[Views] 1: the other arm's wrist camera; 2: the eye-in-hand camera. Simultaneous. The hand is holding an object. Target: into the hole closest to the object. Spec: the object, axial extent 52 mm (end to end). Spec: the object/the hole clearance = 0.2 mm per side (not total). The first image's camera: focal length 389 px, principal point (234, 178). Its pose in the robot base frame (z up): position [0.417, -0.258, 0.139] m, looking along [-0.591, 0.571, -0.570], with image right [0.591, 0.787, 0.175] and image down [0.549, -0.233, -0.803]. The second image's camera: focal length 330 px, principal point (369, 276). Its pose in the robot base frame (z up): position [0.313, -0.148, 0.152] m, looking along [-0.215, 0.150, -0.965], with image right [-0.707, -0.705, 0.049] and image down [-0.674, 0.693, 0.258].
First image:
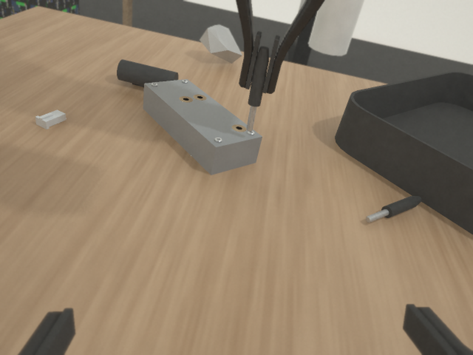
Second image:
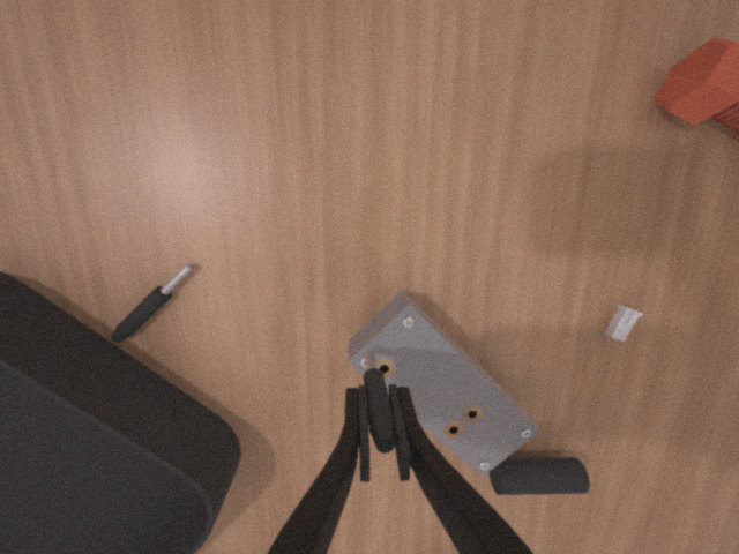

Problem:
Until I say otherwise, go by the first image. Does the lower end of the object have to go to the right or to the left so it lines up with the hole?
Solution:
left
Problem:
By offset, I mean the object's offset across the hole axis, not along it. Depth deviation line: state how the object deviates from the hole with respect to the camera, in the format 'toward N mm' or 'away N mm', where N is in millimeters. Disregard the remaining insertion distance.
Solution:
toward 11 mm
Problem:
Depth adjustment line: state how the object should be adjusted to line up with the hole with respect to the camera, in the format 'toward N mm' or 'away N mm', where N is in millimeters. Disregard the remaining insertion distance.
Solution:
away 11 mm
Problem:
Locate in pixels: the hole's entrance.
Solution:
(239, 128)
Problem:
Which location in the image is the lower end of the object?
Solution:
(249, 130)
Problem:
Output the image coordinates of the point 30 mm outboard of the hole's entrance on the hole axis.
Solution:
(248, 85)
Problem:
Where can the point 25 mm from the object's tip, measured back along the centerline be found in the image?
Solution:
(256, 93)
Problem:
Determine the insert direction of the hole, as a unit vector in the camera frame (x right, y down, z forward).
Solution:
[-0.18, 0.80, 0.57]
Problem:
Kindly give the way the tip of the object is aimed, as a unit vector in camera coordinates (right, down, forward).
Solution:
[-0.14, 0.81, 0.57]
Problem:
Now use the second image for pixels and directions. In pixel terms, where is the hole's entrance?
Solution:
(384, 369)
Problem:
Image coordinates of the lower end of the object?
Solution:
(369, 354)
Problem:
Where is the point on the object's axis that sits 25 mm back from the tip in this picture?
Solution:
(375, 388)
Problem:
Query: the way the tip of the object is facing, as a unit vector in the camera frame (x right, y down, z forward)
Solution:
[-0.08, -0.26, 0.96]
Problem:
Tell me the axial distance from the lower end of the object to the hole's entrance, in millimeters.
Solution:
6
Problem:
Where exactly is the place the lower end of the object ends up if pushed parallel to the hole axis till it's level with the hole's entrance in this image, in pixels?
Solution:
(368, 347)
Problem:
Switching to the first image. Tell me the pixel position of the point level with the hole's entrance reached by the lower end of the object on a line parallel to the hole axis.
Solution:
(247, 138)
